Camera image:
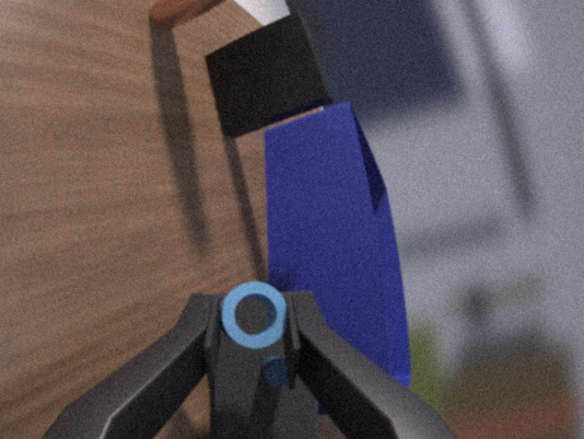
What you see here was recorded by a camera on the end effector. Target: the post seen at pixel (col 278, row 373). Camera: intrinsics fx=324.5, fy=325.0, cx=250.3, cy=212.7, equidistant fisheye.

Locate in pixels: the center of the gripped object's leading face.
[248, 316]

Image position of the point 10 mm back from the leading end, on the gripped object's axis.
[254, 315]

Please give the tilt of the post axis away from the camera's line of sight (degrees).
7

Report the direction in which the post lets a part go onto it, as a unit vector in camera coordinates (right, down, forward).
[0.00, 0.40, 0.92]

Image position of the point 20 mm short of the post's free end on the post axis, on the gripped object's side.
[284, 378]

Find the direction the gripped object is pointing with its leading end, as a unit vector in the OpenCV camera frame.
[-0.19, 0.35, 0.92]

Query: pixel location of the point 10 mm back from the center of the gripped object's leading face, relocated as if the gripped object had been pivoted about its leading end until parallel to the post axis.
[248, 313]

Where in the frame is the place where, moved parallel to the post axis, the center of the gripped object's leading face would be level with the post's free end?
[248, 317]

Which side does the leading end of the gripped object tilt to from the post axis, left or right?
Left

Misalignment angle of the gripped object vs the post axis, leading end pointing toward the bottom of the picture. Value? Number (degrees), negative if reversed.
-2

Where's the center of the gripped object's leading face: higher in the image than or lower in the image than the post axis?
Higher

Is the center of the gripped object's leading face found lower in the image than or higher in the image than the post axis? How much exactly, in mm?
21 mm higher
